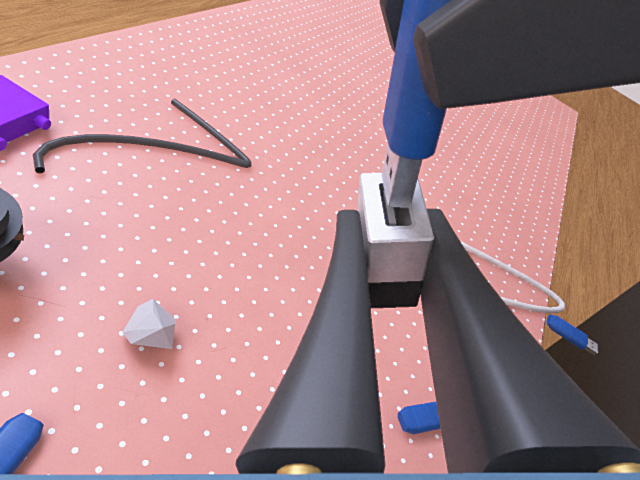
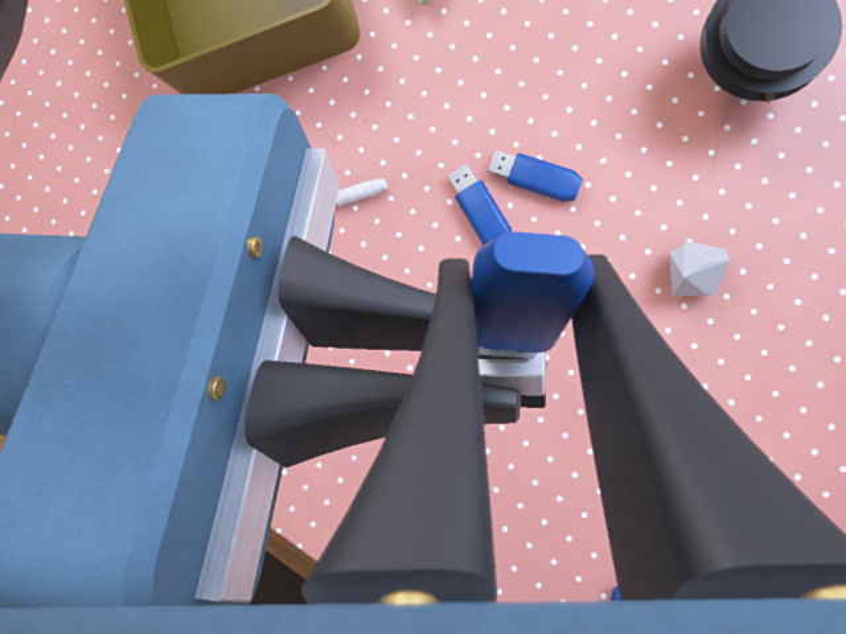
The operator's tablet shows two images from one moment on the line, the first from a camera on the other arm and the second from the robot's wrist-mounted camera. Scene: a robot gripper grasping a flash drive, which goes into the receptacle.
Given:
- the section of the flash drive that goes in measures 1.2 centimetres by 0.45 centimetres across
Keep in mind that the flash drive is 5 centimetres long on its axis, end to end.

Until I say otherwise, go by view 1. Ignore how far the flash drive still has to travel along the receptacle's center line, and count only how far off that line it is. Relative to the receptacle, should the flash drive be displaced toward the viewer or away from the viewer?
Toward the viewer
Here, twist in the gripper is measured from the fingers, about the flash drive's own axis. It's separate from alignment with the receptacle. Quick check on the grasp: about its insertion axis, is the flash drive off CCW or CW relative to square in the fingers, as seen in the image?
CW
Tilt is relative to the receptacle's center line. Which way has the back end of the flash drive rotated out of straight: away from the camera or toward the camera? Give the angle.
Away from the camera, 10.6°
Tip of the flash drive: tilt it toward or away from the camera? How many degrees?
Away, 10.6°
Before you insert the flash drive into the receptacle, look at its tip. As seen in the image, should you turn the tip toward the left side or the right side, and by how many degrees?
The right side, 4.2 degrees
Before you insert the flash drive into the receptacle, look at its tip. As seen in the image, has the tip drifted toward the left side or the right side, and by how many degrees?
The left side, 4.2 degrees
